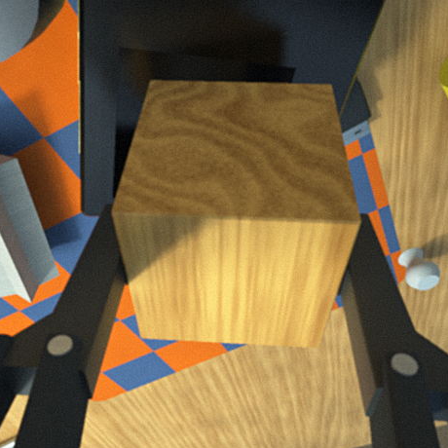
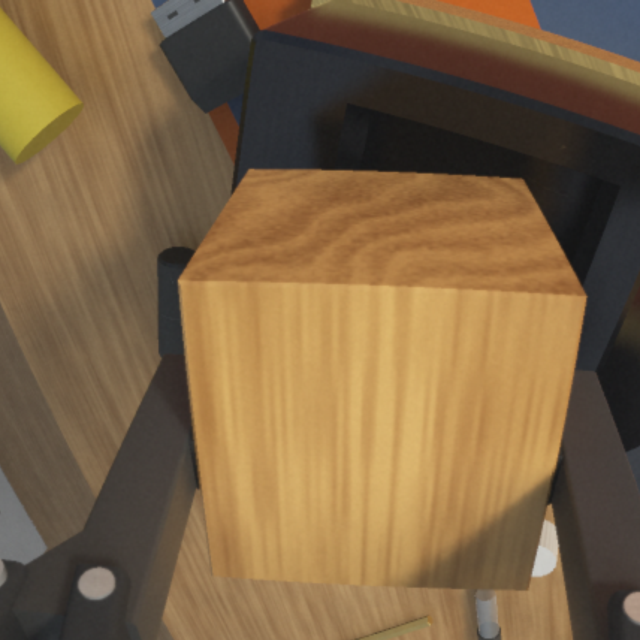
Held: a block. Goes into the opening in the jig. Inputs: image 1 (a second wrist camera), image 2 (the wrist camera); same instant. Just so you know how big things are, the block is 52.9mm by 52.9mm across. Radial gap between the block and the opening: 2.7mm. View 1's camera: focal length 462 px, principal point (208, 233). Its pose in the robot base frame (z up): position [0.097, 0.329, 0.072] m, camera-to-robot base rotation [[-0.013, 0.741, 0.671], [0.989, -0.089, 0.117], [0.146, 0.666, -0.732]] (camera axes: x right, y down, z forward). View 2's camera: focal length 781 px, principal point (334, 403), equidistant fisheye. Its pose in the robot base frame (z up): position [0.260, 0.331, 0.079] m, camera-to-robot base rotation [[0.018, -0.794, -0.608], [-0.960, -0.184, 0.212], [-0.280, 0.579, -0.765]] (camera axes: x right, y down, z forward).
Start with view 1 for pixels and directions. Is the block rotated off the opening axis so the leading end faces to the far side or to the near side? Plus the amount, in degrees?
Near side, 2°
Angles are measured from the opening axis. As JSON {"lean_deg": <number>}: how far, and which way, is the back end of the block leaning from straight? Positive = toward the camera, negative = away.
{"lean_deg": -2}
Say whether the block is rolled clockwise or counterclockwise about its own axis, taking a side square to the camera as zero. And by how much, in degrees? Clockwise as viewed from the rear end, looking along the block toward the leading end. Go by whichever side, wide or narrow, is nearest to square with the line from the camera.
0°
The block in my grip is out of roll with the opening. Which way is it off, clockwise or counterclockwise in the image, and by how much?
Counterclockwise, by 11°.
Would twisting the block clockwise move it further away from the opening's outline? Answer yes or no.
No
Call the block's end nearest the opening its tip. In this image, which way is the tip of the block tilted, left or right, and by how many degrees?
Right, 13 degrees
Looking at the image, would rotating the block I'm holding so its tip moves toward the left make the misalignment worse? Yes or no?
No
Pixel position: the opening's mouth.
(197, 137)
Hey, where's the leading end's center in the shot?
(237, 153)
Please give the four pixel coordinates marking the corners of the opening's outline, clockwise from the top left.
(119, 46), (296, 67), (255, 204), (112, 198)
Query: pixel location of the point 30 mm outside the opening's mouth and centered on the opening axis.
(209, 187)
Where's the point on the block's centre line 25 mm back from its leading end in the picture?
(234, 205)
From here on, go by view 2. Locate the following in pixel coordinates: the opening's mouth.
(449, 262)
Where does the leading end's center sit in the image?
(382, 295)
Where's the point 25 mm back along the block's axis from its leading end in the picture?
(379, 353)
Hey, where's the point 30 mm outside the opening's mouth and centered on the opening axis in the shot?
(423, 332)
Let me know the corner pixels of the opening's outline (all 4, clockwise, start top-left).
(346, 102), (621, 186), (533, 404), (303, 330)
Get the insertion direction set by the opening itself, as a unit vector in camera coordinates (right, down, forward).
[0.28, -0.58, 0.77]
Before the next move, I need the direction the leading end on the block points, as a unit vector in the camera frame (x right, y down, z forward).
[0.07, -0.53, 0.85]
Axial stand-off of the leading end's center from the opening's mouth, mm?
15.5 mm
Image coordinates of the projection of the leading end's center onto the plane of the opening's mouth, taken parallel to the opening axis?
(398, 263)
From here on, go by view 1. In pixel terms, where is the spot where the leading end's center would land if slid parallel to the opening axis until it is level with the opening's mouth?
(228, 130)
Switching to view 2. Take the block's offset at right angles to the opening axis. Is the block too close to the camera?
No.
